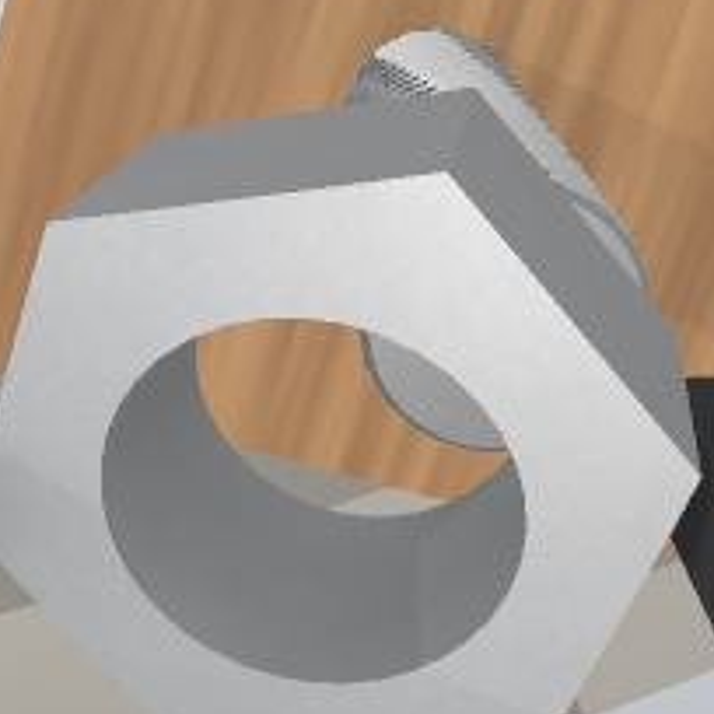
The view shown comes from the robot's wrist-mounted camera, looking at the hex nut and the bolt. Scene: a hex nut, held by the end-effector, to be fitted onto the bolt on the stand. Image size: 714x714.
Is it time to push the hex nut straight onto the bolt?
Not yet. Swing the hex nut's back end 11 degrees right, pivoting on its leading end. Shift the hex nut 11.2 mm right and 2.6 mm away from the camera. Then guide it straight on.
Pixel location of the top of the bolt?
[508, 325]
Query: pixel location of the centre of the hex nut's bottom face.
[363, 368]
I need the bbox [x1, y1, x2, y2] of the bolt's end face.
[369, 192, 644, 447]
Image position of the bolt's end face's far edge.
[531, 444]
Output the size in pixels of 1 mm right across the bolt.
12.9
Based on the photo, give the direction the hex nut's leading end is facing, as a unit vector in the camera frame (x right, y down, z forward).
[0.18, -0.19, 0.97]
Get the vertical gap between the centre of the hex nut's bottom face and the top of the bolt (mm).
7.9 mm
